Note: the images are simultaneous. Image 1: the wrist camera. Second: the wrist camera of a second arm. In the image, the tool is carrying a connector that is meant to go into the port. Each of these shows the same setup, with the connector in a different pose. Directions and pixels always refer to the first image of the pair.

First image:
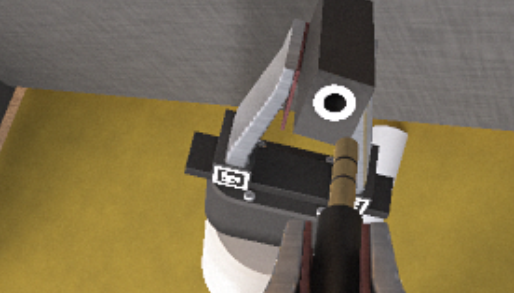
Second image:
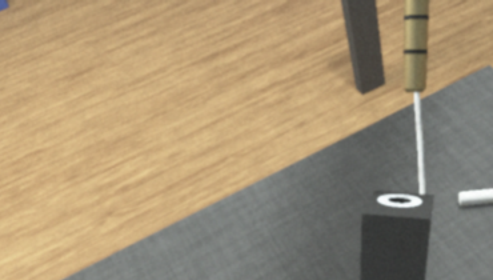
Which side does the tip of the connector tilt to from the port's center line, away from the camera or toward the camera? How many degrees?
Away, 2°
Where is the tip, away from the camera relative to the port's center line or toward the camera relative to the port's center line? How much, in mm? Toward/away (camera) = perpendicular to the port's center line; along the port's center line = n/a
Toward, 6 mm

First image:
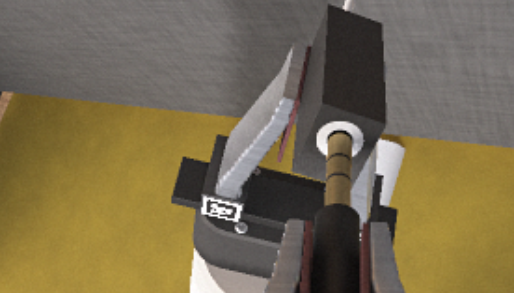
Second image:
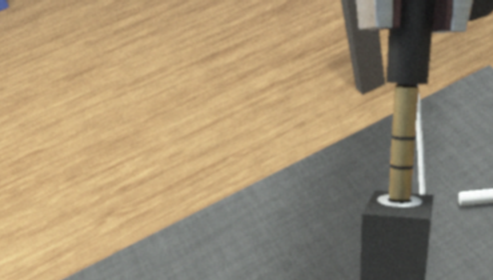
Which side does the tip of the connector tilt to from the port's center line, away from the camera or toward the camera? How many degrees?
0°
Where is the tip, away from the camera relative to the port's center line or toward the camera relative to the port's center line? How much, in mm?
0 mm

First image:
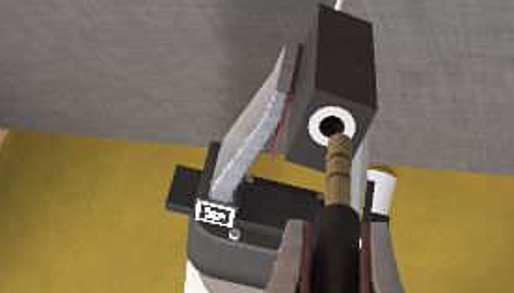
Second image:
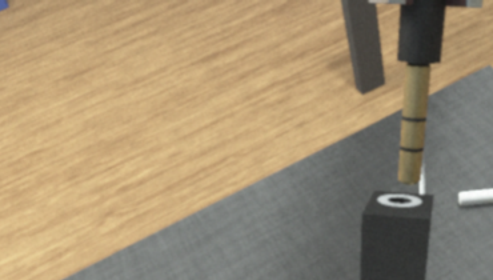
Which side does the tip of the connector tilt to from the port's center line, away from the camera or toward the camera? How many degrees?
Toward, 4°
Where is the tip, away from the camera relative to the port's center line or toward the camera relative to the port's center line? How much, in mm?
Away, 1 mm

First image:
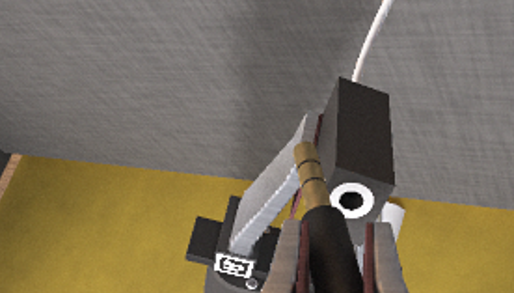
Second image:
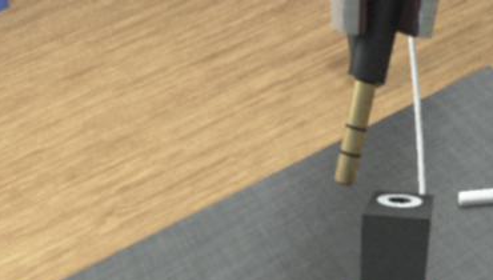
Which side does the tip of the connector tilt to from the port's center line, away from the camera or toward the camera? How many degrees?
Toward, 2°
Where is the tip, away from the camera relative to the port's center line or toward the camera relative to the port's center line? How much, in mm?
Toward, 17 mm

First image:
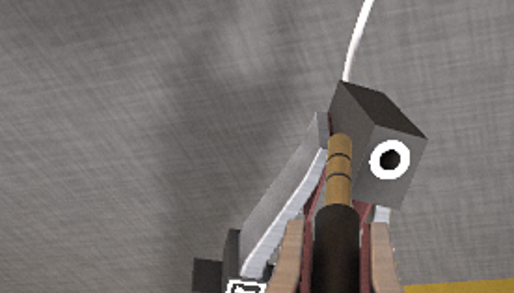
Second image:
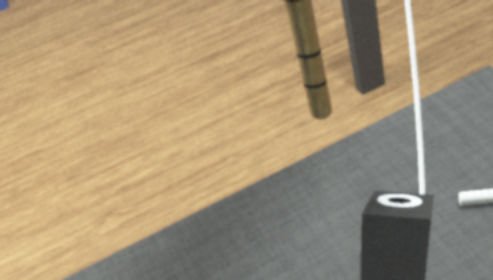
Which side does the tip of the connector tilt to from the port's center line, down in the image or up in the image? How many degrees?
Up, 18°
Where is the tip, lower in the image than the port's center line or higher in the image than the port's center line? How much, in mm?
Higher, 15 mm

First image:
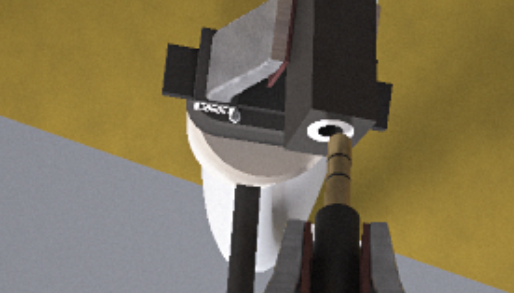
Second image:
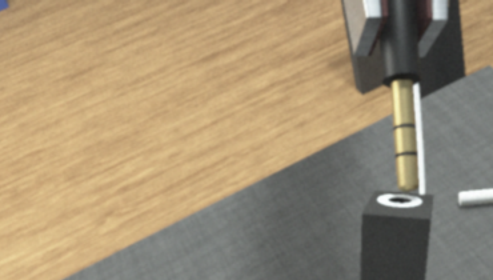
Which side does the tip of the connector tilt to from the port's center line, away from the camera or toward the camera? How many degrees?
Away, 25°
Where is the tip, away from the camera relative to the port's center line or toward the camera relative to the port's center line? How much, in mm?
0 mm
